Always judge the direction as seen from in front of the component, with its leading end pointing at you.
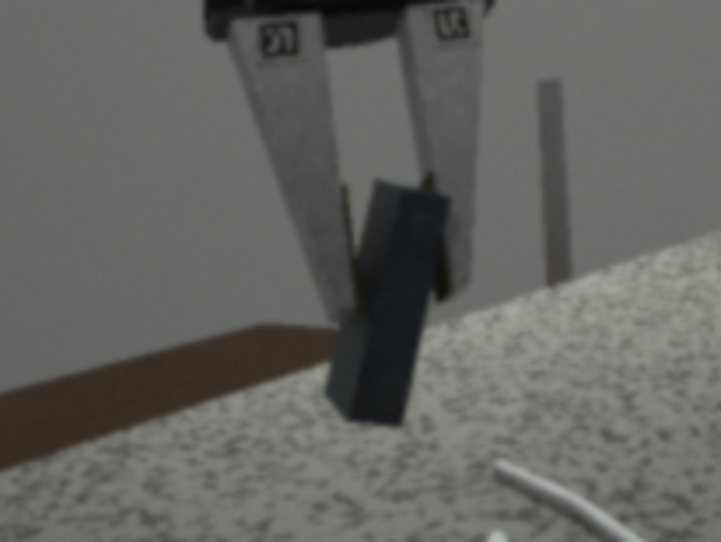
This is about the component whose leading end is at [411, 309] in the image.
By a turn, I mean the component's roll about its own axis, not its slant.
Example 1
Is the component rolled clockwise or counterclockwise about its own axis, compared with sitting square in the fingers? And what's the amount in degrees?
Clockwise, 19°
